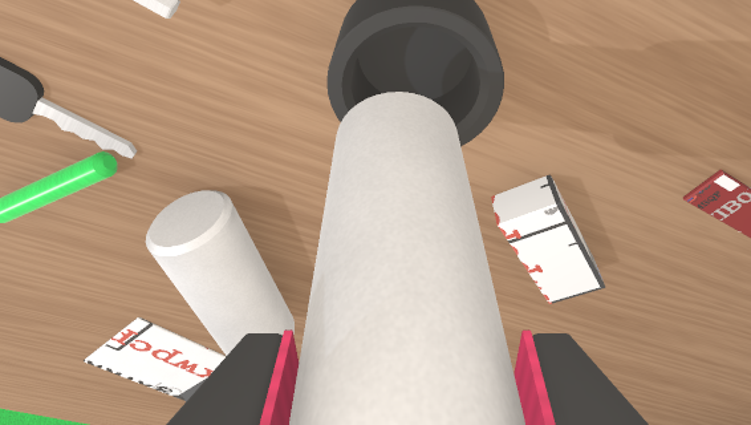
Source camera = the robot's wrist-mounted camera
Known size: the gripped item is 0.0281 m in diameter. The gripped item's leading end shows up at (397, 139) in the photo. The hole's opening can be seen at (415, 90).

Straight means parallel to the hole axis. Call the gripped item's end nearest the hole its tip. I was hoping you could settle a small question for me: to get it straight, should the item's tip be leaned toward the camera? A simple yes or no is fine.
Yes

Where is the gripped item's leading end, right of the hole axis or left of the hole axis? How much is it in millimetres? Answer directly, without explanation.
4 mm left

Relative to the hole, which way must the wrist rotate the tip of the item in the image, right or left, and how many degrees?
Right, 3 degrees

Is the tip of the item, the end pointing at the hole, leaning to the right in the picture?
No

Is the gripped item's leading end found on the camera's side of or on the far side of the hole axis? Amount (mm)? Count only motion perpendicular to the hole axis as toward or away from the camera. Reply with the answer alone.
6 mm to the far side

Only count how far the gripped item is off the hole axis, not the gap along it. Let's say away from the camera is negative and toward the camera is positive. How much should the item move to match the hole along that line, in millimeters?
+6 mm
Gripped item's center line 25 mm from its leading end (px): (399, 219)
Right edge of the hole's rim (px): (480, 91)
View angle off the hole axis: 32 degrees
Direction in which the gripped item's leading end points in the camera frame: [-0.04, -0.52, 0.85]
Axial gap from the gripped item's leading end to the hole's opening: 12 mm
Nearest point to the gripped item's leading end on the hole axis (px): (416, 118)
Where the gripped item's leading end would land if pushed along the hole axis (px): (398, 110)
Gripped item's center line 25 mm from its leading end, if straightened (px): (393, 222)
